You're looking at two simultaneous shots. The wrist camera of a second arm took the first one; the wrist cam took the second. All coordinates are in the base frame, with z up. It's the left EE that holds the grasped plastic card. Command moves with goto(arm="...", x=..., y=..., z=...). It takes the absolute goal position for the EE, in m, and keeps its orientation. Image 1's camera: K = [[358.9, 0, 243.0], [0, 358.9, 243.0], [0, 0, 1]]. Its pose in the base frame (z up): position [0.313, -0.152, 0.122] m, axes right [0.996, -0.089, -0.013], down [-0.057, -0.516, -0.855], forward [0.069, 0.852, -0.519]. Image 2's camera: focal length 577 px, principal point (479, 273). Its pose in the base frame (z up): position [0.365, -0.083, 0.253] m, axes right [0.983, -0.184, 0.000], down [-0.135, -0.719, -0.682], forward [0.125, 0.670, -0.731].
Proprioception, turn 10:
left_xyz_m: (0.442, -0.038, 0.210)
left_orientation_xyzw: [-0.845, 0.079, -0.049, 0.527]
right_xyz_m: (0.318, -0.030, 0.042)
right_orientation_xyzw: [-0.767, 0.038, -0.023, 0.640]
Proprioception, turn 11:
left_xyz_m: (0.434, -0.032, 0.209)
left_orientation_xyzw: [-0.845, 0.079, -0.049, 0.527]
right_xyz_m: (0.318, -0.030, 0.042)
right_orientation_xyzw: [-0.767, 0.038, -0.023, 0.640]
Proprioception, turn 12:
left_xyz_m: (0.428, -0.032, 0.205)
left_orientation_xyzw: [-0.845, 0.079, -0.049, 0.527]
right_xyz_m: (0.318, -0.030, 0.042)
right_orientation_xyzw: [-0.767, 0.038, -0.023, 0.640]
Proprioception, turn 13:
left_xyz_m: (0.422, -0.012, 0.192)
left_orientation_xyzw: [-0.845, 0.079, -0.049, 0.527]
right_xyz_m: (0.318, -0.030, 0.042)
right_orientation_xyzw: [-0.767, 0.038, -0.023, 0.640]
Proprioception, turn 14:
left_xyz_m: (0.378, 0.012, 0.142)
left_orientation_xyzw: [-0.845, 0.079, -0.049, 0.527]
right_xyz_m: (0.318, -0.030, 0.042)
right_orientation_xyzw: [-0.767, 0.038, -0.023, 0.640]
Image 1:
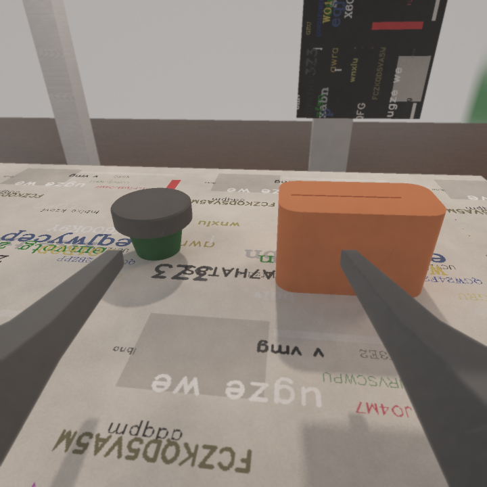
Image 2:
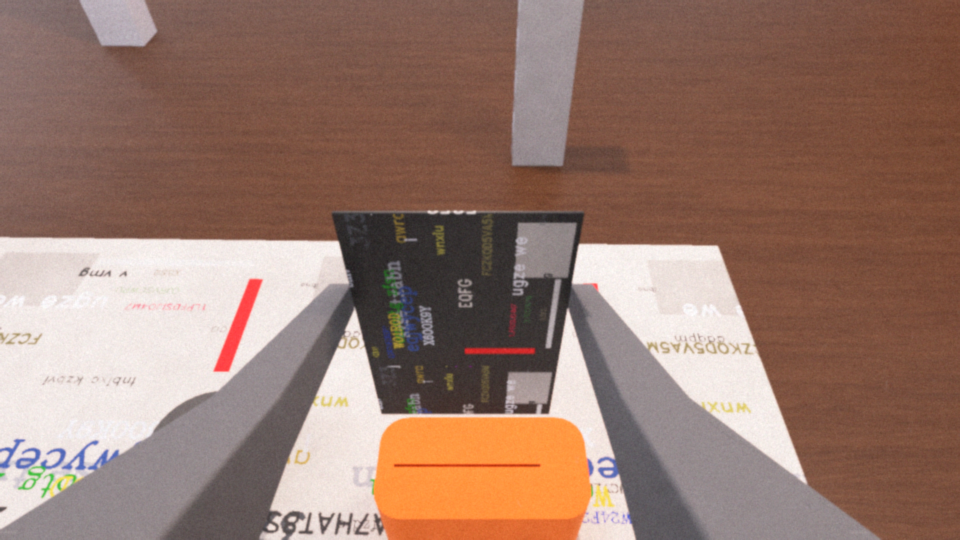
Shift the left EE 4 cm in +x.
goto(arm="left", x=0.418, y=0.012, z=0.142)
